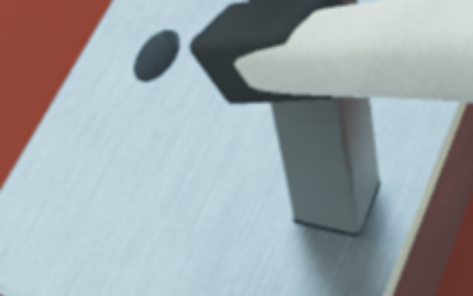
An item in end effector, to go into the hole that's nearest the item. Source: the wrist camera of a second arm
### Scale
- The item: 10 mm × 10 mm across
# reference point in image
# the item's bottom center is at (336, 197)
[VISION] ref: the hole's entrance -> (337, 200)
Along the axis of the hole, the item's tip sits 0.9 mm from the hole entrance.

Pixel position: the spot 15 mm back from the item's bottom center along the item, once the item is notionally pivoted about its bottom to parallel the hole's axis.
(324, 132)
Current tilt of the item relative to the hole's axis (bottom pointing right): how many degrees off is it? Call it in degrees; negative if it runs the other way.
-1
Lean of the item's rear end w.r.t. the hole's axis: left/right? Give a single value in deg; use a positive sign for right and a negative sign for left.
1
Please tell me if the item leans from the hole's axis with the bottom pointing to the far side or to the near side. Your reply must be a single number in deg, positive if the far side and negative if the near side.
5
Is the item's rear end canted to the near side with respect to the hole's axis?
yes
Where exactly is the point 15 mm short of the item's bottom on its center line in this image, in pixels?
(327, 139)
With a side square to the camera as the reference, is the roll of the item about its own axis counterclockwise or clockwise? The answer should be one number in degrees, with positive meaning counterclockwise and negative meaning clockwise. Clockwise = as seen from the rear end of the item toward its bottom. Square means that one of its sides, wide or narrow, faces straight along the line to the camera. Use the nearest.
-27
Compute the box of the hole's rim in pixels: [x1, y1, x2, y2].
[290, 165, 383, 238]
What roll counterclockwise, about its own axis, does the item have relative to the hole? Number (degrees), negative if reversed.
1
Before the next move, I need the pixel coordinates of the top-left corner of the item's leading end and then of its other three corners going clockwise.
(315, 160), (381, 175), (359, 235), (290, 219)
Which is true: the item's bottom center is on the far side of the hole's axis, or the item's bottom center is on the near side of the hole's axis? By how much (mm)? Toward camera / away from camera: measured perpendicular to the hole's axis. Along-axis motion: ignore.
0.0 mm
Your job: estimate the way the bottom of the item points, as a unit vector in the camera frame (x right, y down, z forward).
[-0.03, 0.62, 0.78]
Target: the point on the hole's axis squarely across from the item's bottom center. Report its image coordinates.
(336, 197)
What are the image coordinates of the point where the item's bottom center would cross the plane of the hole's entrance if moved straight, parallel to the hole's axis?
(337, 201)
